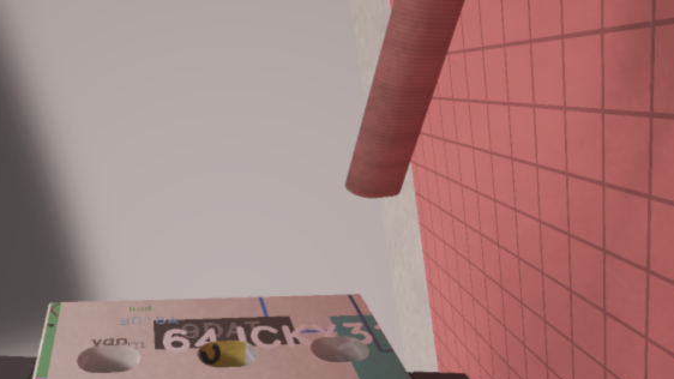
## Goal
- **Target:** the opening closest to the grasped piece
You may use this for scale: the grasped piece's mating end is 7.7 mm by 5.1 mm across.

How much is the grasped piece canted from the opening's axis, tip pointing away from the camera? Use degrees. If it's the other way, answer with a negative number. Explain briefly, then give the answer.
Tip at (372, 188)
20 mm back along its center line: (423, 18)
If it were straight, that would be at (407, 14)
The difference has a component of 1.5 px toward the camera
At about 1.02 px/mm, that's 1.5 / 1.02 = 1.5 mm
Its rear end leans asin(1.5 / 20) = 4° that way, so its tip points away from the camera
=> +4

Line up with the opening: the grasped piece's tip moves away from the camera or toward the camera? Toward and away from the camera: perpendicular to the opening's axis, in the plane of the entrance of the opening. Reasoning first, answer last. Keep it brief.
Tip at (372, 188), opening at (339, 349)
Gap along the axis ≈ 23.9 mm
Pushed straight in, it lands at (342, 337)
Its miss has a component of 12.2 px away from the camera
Scale that way ≈ 3.8 px/mm
Offset = 12.2 / 3.8 = 3.2 mm
=> toward

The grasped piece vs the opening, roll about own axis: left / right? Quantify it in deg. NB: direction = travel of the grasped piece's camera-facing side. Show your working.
Across its tip, its midline runs from (348, 190) to (396, 185)
Matched to the opening, that would run from (344, 186) to (400, 189)
So it's rolled about 16° right
=> right, 16°

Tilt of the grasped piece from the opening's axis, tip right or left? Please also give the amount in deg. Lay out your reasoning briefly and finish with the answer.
Tip at (372, 188)
20 mm back along its center line: (423, 18)
If it were straight, that would be at (407, 14)
The difference has a component of 16.8 px right
At about 9.44 px/mm, that's 16.8 / 9.44 = 1.8 mm
Its rear end leans asin(1.8 / 20) = 5° that way, so its tip points left
=> left, 5°
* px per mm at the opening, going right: 6.8
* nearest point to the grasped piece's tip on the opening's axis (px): (370, 196)
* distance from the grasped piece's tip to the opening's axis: 3.2 mm
